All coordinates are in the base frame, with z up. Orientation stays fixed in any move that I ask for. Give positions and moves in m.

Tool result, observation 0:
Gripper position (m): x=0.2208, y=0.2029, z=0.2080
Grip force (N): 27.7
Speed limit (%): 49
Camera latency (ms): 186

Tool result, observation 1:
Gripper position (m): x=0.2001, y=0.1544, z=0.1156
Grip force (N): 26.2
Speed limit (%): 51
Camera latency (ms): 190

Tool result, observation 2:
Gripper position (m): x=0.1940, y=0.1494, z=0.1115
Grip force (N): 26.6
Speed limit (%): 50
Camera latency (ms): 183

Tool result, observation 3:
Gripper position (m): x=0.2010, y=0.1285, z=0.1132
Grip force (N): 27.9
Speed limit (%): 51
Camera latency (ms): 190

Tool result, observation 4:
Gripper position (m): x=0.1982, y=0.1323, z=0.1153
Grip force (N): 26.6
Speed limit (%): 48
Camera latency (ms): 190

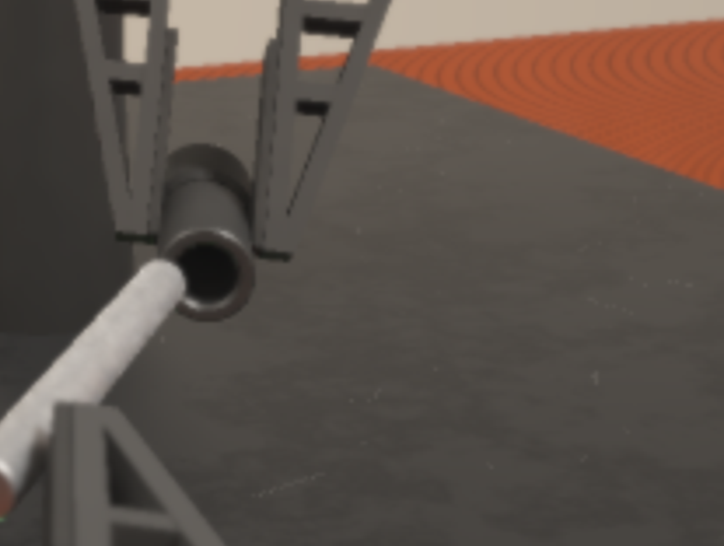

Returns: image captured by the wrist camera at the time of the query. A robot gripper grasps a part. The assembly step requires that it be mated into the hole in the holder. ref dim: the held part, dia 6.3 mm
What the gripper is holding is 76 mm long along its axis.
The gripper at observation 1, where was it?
x=0.2001, y=0.1544, z=0.1156

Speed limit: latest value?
48%
